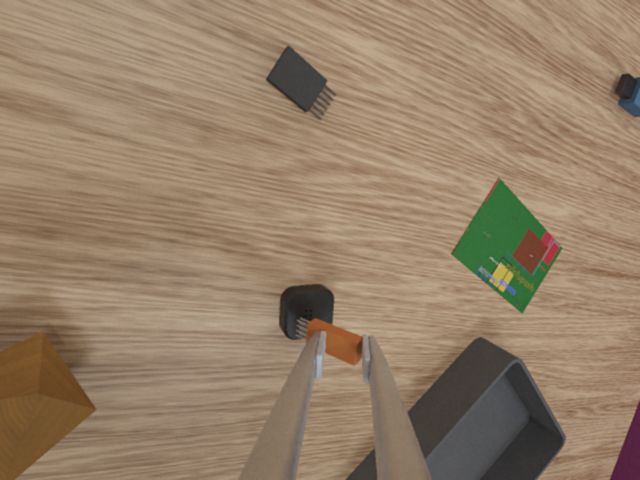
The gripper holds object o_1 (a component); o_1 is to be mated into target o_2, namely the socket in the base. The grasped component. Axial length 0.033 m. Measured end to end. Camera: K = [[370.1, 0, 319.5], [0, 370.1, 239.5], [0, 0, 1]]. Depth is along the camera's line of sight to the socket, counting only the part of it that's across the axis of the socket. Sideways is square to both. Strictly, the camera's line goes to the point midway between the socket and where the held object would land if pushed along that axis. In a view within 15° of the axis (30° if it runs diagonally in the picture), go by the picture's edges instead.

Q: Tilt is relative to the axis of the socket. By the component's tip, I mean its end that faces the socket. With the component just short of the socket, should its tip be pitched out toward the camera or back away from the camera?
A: Back away from the camera
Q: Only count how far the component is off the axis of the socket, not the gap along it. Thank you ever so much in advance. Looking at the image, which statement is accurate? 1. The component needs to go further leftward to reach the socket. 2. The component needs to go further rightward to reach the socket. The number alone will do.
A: 2
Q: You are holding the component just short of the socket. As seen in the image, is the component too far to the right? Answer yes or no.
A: No
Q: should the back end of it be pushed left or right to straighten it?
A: left
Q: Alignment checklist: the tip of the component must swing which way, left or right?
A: right
